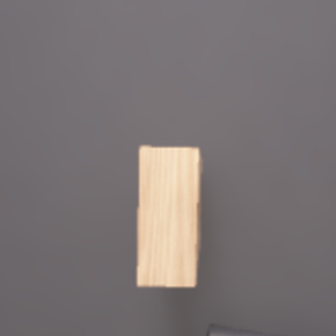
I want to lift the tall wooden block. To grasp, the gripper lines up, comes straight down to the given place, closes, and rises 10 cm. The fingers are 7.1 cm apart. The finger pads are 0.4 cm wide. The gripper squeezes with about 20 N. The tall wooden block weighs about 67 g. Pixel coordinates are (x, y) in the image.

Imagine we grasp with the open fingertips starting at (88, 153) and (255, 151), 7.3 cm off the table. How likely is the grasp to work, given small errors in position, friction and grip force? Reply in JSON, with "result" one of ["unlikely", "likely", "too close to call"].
{"result": "likely"}
